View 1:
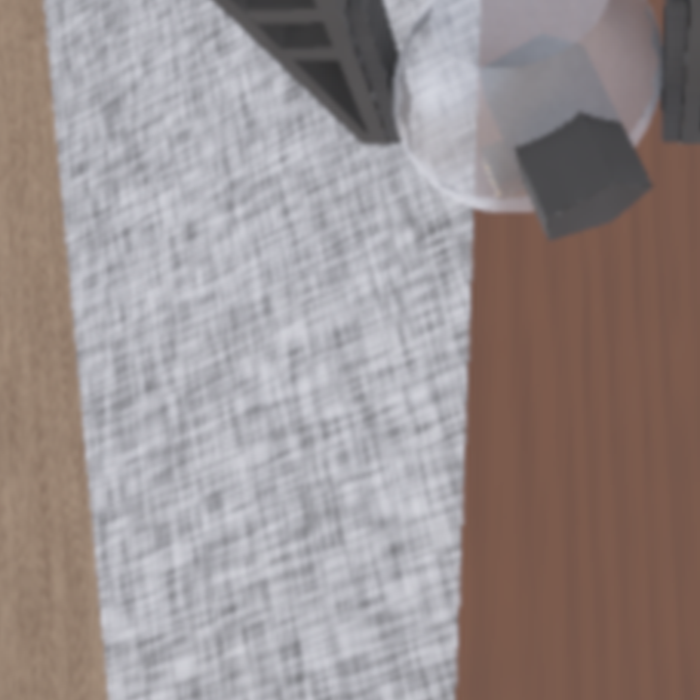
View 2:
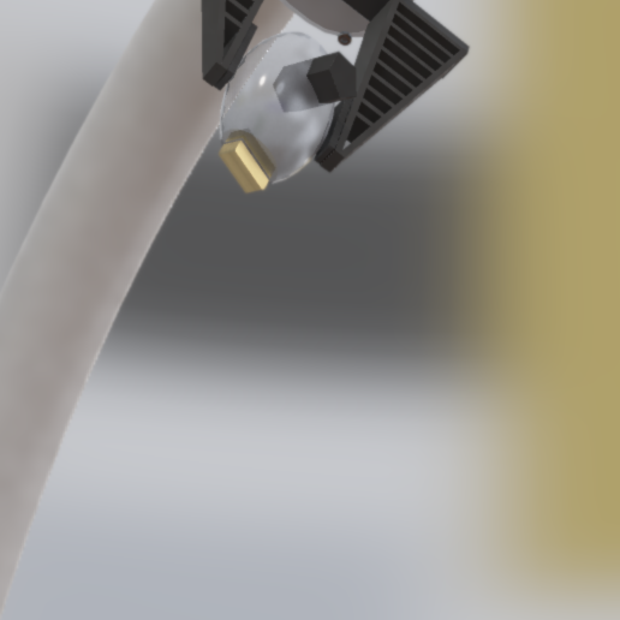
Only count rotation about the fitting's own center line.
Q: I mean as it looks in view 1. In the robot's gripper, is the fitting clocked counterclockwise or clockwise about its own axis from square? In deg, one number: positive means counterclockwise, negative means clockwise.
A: 24
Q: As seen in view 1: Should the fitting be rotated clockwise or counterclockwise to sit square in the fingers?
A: Clockwise
